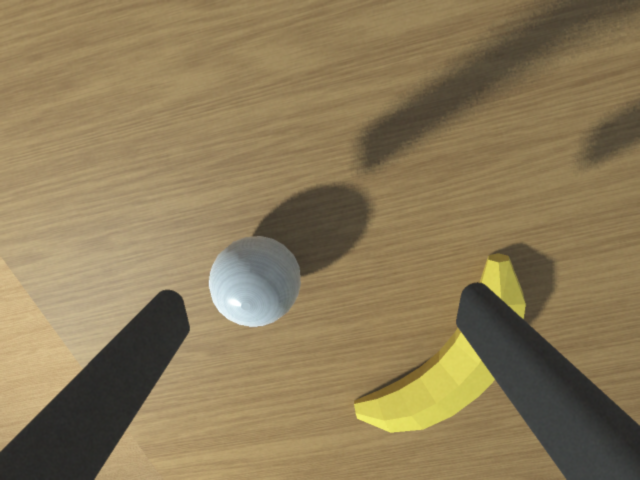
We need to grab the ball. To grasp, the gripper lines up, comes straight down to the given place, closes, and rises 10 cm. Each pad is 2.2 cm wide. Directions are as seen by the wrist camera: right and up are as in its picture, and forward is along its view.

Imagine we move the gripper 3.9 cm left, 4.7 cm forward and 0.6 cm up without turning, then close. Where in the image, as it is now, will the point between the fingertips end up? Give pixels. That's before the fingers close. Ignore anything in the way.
(251, 277)

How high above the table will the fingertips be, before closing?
2.6 cm

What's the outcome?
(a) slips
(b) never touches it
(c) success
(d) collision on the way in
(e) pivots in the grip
c
